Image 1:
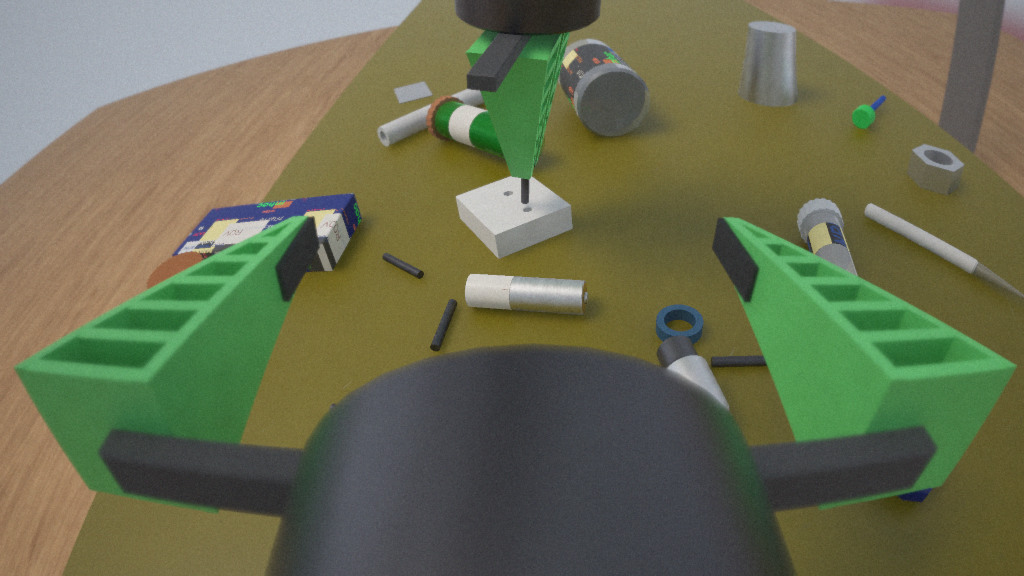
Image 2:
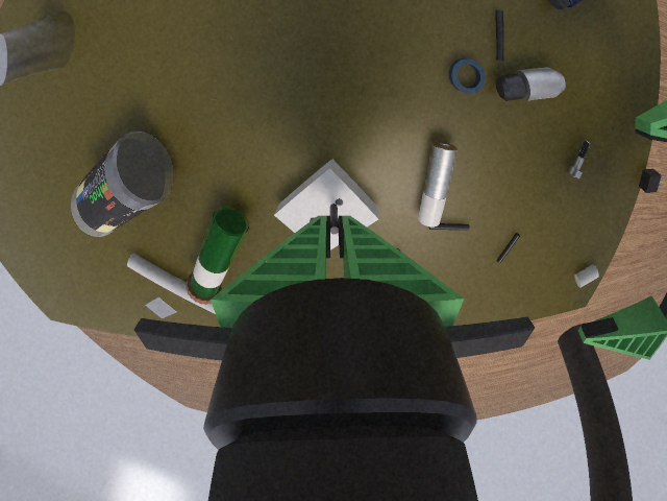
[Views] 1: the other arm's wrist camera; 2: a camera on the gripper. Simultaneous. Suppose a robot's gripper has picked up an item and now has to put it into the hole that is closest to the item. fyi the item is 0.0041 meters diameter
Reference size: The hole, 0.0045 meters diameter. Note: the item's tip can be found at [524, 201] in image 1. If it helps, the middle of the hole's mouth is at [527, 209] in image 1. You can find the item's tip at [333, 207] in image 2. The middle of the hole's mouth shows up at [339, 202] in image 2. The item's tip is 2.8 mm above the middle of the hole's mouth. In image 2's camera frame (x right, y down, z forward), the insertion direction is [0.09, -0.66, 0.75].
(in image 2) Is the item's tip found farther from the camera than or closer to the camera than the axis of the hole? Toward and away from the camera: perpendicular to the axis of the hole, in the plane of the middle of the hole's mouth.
farther

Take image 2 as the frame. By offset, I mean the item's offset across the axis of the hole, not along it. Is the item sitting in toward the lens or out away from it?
out

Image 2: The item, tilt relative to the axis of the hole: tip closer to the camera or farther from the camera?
farther
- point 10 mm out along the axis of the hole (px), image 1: [525, 191]
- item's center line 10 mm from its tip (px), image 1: [525, 185]
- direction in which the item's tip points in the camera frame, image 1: [-0.01, 0.68, 0.73]
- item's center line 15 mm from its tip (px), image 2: [334, 218]
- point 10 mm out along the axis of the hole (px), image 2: [337, 211]
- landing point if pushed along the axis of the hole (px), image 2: [334, 204]
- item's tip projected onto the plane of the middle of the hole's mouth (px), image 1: [525, 206]

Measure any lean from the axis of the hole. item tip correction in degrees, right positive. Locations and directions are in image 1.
7

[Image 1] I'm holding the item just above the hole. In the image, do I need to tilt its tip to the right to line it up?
Yes
